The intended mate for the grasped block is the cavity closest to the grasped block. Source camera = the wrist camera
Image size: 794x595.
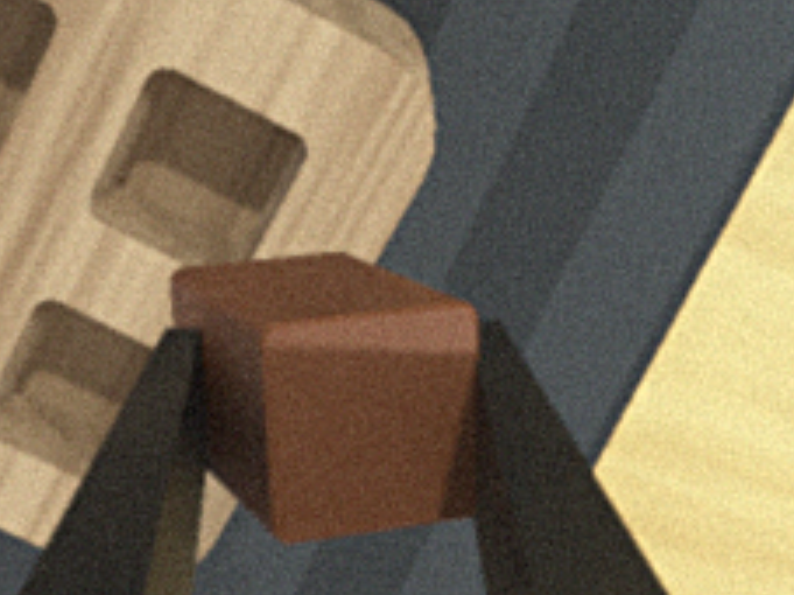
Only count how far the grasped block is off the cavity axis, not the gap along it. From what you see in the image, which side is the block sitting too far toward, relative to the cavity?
The right

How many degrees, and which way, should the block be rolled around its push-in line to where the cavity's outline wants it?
29° clockwise.

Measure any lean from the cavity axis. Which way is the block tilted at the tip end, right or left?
Left

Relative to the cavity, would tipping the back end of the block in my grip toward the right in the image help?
No

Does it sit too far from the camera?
Yes.

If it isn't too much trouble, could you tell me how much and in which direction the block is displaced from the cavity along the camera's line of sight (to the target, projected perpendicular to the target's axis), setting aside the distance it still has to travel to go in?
1.8 mm away from the camera

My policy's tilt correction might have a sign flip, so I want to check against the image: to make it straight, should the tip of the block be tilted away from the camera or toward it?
The tip should be tilted toward the camera.

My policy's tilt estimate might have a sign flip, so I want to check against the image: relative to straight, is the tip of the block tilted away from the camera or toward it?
The tip is tilted away from the camera.
